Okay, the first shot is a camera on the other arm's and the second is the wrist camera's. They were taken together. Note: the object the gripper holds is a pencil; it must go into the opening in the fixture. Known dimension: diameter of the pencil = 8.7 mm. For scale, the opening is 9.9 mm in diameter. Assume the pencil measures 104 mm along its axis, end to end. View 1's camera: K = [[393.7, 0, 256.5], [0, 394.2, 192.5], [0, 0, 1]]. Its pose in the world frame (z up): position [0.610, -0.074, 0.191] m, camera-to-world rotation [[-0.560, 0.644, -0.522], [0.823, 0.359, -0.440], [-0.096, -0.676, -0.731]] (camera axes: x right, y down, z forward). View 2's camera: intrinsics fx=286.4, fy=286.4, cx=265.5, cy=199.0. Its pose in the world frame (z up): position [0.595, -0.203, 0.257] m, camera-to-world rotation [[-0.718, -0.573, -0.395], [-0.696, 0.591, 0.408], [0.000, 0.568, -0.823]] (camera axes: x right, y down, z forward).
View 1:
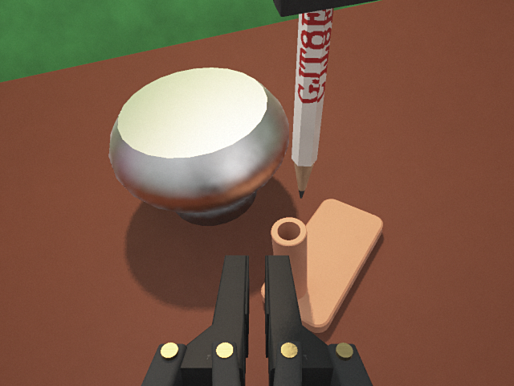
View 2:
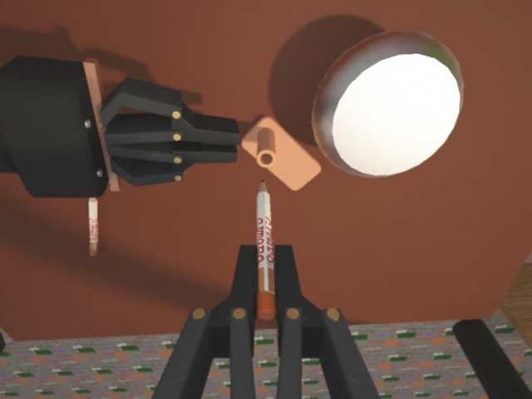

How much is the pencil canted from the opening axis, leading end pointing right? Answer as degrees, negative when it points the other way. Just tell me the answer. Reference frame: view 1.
-4

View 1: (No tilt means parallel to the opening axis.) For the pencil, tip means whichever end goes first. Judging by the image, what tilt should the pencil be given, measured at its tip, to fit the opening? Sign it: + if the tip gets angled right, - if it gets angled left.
4°

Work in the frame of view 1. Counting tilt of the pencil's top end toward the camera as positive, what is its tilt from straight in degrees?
-2°

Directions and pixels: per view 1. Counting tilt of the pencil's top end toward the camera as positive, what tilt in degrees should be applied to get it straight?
2°

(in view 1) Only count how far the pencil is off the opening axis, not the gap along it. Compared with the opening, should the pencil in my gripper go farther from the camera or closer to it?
It should go farther from the camera.
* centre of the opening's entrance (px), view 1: (288, 230)
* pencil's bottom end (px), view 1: (301, 197)
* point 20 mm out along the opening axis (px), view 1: (286, 199)
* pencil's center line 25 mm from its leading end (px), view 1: (305, 145)
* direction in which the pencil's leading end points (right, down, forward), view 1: [0.02, 0.71, 0.71]
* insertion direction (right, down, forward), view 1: [0.10, 0.68, 0.73]
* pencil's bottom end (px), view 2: (262, 179)
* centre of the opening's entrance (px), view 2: (266, 159)
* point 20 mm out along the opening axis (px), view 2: (266, 171)
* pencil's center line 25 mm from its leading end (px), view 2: (263, 201)
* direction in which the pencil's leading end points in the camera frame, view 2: [-0.03, -0.63, 0.78]
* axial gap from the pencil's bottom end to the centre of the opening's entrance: 22.7 mm
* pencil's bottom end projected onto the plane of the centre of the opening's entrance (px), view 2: (262, 164)
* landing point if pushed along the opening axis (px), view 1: (301, 233)

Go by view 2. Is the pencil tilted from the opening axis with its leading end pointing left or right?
left

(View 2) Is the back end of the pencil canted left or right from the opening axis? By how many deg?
2° right

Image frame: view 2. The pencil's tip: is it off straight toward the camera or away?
Toward, by 5°.
